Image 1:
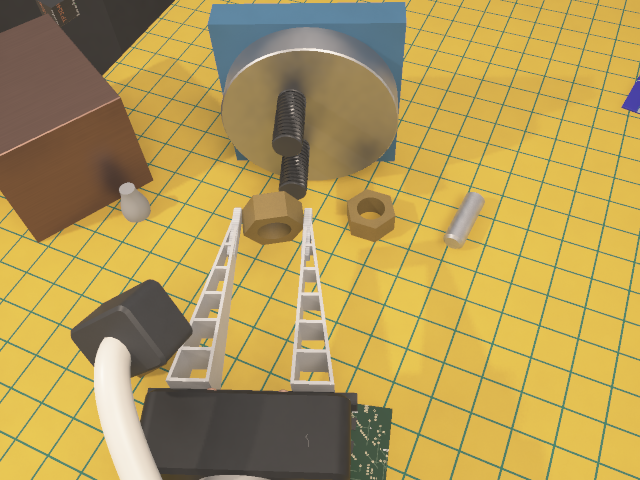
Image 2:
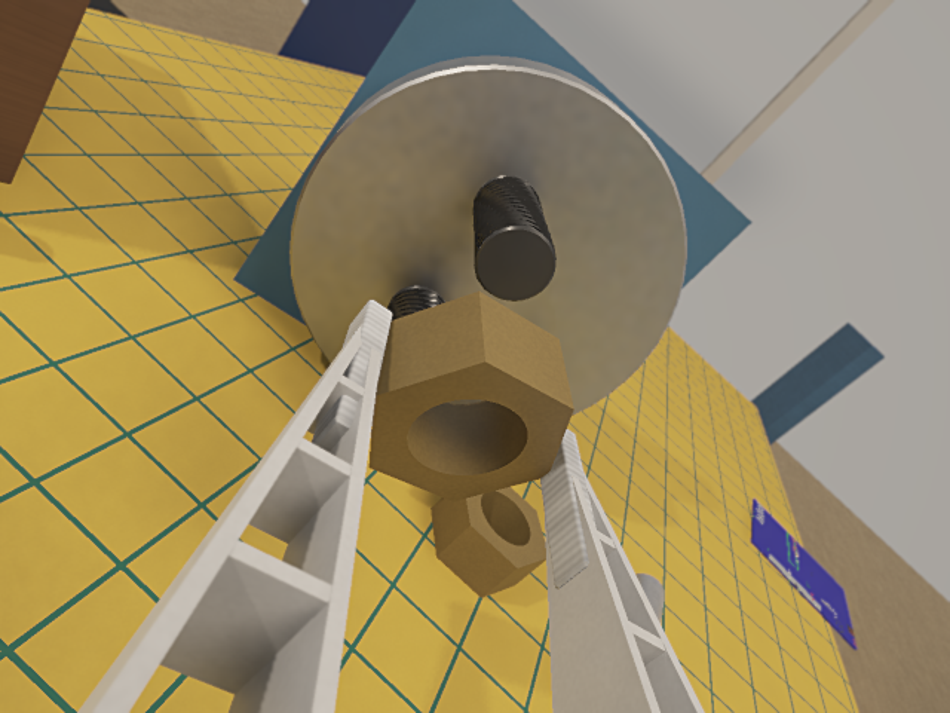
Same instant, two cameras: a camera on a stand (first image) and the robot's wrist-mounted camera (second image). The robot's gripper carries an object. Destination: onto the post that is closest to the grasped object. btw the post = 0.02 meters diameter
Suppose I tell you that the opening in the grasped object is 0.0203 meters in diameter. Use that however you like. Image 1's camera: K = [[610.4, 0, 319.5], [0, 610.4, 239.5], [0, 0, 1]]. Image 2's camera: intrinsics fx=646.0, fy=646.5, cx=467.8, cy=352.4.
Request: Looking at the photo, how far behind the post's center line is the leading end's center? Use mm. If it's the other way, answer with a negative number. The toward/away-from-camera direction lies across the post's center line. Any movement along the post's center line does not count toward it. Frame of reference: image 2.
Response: 2.3
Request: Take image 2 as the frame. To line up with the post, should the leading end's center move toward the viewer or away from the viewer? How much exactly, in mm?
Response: toward, 2.3 mm
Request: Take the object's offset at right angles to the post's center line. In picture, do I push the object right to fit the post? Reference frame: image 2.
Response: Yes
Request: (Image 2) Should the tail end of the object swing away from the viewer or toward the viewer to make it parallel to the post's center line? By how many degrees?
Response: toward, 13°
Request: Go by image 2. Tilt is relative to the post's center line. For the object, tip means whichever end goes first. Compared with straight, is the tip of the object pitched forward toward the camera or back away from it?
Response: The tip is pitched forward toward the camera.
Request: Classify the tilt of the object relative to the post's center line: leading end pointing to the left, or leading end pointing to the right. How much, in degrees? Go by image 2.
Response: left, 1°
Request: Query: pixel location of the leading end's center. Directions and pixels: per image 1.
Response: (271, 206)
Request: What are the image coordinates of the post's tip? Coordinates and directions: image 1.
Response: (287, 146)
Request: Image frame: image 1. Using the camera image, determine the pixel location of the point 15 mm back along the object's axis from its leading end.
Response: (274, 228)
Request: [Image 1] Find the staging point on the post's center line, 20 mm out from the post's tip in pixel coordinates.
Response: (284, 170)
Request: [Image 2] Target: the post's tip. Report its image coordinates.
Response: (515, 265)
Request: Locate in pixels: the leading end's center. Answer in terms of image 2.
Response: (463, 367)
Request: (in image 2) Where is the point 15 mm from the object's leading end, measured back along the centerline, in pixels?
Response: (467, 430)
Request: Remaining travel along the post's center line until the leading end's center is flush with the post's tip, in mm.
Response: 40.0 mm
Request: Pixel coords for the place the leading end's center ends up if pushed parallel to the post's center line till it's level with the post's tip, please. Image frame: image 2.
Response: (464, 278)
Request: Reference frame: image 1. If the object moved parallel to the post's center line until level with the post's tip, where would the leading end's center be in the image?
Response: (277, 157)
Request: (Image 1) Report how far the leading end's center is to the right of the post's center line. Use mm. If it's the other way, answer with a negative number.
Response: -5.6
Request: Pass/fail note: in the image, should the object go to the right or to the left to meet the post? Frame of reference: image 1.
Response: To the right
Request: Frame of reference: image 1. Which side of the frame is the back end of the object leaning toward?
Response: Right
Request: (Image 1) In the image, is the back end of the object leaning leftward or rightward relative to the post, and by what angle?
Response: Rightward, 11°
